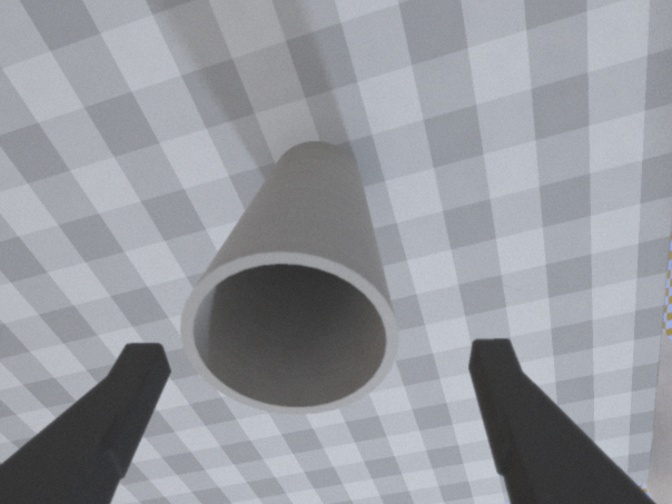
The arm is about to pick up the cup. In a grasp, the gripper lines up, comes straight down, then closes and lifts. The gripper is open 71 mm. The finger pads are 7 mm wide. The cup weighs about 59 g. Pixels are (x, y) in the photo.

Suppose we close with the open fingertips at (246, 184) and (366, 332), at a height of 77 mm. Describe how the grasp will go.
It's held firmly, and lifts cleanly.
